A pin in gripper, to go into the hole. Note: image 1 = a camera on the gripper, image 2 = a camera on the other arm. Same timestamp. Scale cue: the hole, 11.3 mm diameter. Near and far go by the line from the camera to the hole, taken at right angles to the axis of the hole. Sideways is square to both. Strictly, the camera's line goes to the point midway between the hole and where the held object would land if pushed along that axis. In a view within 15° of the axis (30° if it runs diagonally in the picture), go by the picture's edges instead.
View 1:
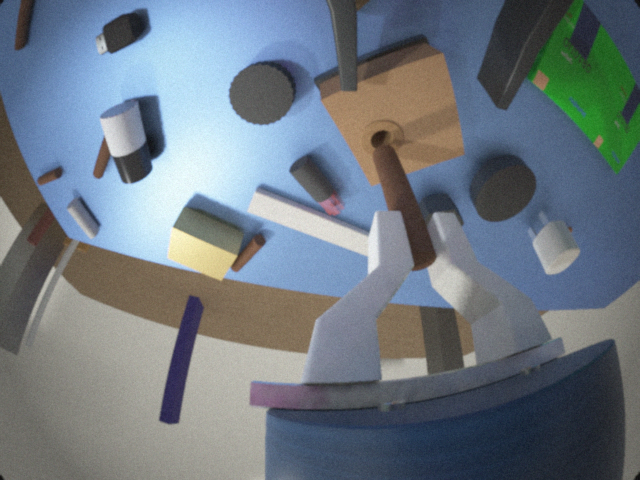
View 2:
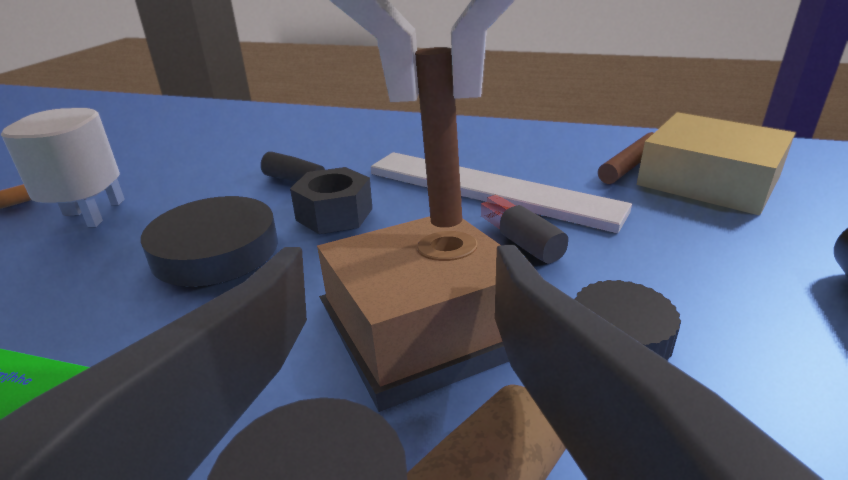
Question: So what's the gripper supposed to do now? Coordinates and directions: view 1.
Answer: Tilt the pin's rear end 3° to the far side, pivoting on its tip. Move the pin 1 mm right and 3 mm to the near side. Then slide it straight in.
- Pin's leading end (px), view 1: [384, 155]
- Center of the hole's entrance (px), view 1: [382, 140]
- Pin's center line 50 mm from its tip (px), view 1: [414, 245]
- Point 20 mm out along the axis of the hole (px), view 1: [391, 167]
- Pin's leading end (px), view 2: [446, 219]
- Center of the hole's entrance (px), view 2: [446, 243]
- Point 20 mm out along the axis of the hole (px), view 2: [443, 189]
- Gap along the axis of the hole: 8 mm
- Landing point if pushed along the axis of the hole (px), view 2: [447, 239]
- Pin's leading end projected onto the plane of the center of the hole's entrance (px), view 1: [381, 145]
